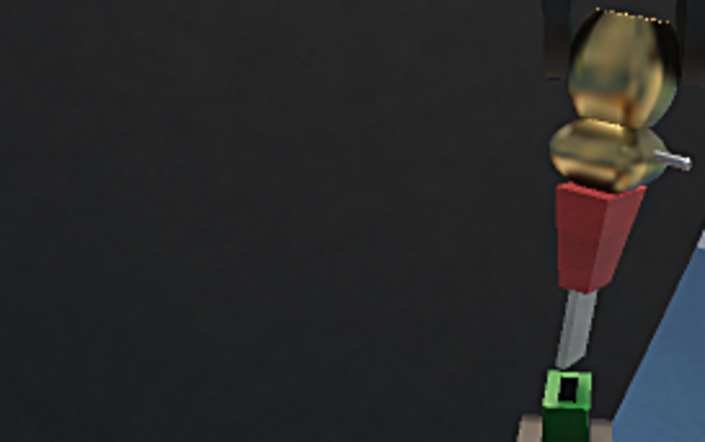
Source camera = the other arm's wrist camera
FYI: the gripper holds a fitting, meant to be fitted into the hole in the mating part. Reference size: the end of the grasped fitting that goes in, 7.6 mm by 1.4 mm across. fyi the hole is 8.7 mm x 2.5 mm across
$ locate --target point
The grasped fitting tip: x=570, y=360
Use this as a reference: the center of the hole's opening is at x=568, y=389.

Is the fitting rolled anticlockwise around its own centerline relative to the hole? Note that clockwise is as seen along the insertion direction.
No
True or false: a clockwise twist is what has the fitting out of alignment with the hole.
True
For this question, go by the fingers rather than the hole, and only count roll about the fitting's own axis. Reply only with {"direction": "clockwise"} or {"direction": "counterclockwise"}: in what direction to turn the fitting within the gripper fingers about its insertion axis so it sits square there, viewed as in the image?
{"direction": "counterclockwise"}
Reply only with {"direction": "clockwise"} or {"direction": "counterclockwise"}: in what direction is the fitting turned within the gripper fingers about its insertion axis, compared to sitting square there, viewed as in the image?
{"direction": "clockwise"}
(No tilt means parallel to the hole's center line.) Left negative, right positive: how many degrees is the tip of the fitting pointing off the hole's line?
-7.3°
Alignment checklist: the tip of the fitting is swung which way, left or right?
left
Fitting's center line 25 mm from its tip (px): x=601, y=198
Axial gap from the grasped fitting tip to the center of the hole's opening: 3.2 mm
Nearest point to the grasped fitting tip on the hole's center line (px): x=569, y=368
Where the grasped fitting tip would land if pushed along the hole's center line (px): x=569, y=381
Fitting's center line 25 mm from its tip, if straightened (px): x=578, y=195
